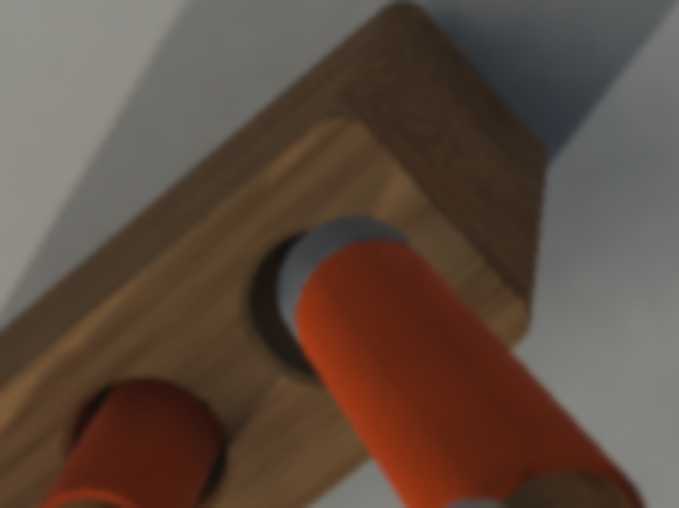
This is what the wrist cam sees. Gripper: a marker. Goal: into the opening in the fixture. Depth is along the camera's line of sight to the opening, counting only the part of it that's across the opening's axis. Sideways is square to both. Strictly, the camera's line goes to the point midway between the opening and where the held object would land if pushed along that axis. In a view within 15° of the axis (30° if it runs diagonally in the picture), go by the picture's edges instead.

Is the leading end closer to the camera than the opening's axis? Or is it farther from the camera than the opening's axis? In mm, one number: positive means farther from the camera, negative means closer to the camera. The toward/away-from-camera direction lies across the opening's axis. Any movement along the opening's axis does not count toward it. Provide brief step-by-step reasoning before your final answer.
Leading end at (347,281), opening at (328,307)
Gap along the axis ≈ 19.9 mm
Pushed straight in, it lands at (369,226)
Its miss has a component of 90.8 px closer to the camera
Scale that way ≈ 7.04 px/mm
Offset = 90.8 / 7.04 = 12.9 mm
Final answer: -12.9

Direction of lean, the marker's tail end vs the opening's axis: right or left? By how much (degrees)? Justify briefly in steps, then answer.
Leading end at (347,281)
50 mm back along its center line: (483,456)
If it were straight, that would be at (270,480)
The difference has a component of 190.6 px right
At about 10.71 px/mm, that's 190.6 / 10.71 = 17.8 mm
Its tail end leans asin(17.8 / 50) = 21° that way, so its leading end points left
Final answer: right, 21°

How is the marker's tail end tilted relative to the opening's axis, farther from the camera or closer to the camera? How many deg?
closer, 10°
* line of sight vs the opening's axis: 24°
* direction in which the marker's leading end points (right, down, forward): [-0.39, -0.26, 0.88]
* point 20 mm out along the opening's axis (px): (303,370)
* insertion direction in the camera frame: [0.00, -0.29, 0.96]
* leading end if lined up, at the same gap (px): (303,369)
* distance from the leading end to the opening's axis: 12.9 mm
